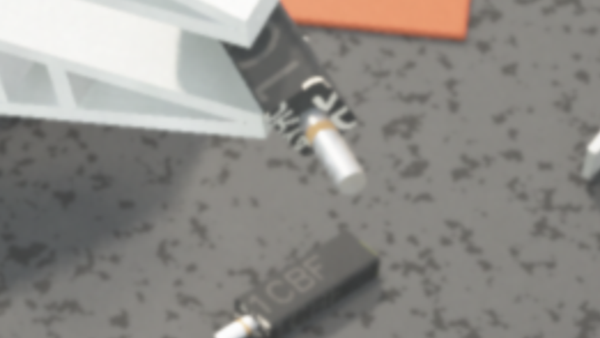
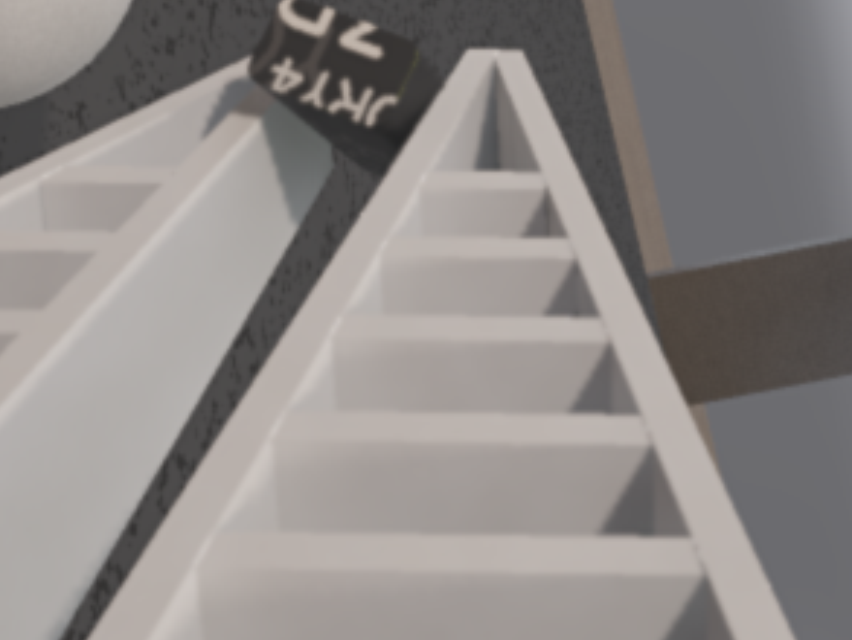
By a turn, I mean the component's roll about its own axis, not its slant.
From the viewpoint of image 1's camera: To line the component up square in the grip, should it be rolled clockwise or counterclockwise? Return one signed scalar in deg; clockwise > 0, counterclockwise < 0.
+20
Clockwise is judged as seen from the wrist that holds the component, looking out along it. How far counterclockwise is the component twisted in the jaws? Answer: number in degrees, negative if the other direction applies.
-20
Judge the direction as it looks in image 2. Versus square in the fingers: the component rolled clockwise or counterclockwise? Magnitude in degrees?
clockwise, 20°
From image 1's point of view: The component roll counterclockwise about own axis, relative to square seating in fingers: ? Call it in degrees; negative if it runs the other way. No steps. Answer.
+20
